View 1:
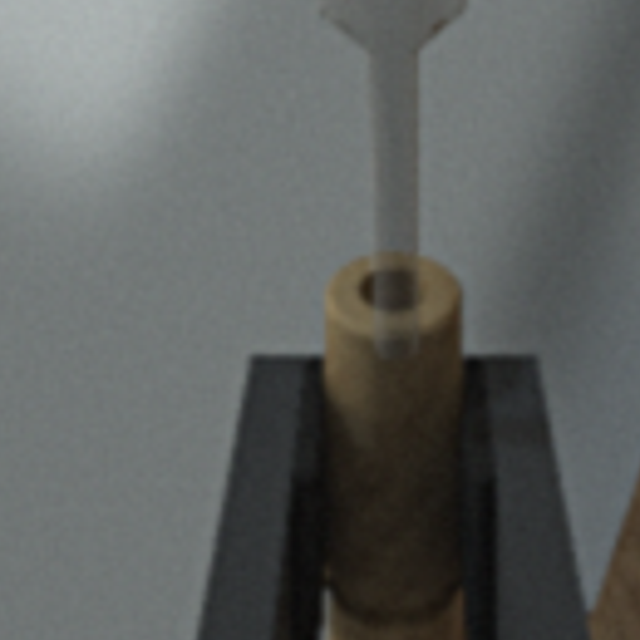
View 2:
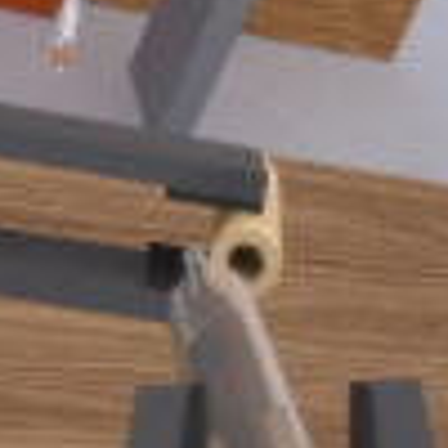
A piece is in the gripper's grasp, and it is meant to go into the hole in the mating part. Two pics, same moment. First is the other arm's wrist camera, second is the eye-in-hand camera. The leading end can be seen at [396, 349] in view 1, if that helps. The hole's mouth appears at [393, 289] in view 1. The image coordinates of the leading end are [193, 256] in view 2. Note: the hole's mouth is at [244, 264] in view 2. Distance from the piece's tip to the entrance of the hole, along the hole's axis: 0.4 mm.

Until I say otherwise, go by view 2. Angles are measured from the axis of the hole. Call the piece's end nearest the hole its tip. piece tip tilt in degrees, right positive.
-8
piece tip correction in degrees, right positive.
8
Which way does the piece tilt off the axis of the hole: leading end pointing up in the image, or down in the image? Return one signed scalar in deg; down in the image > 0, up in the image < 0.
-1
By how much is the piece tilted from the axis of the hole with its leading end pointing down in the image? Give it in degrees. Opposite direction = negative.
-1
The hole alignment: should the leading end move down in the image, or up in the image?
down
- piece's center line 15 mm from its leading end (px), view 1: [393, 131]
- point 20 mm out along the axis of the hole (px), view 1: [393, 35]
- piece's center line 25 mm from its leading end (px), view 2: [210, 315]
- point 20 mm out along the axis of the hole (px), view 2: [241, 309]
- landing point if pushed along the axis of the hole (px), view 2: [194, 255]
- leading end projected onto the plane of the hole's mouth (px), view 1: [396, 353]
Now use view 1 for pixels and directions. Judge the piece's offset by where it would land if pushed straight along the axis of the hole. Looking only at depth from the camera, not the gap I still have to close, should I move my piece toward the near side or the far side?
Toward the far side.
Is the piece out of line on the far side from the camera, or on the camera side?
On the camera side, 7.3 mm.
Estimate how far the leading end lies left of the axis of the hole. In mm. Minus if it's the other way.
-0.2
